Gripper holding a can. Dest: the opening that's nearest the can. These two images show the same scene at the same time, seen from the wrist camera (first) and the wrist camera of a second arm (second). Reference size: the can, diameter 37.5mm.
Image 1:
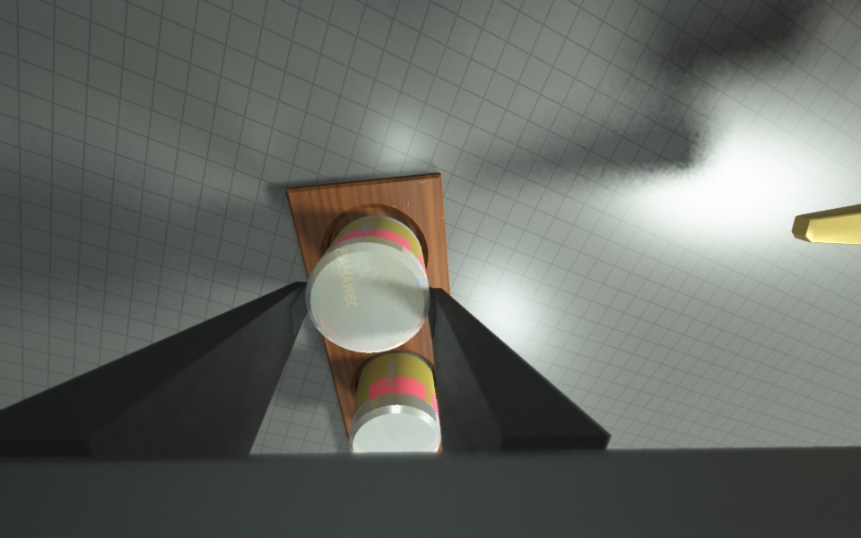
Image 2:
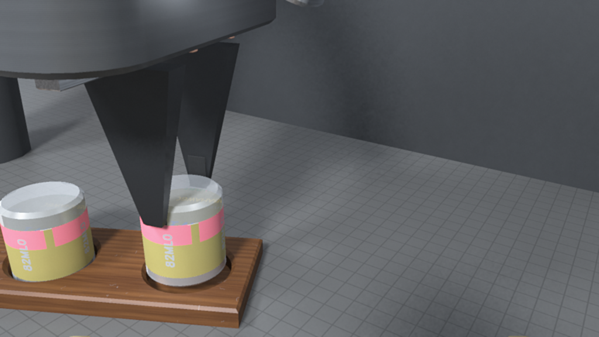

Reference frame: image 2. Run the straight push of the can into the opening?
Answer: Yes. It's lined up and straight, so push it straight in.
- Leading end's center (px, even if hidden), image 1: (378, 258)
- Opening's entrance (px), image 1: (375, 257)
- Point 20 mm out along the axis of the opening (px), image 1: (370, 275)
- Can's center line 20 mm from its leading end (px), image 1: (374, 277)
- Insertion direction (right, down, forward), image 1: [-0.08, -0.35, 0.93]
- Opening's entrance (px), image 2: (189, 265)
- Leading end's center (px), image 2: (187, 266)
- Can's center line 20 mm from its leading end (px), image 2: (183, 229)
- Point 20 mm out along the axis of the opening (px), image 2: (186, 229)
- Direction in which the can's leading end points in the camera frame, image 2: [-0.01, 0.92, 0.39]
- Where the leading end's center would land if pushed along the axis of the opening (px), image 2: (187, 266)
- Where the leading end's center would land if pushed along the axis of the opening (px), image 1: (378, 258)
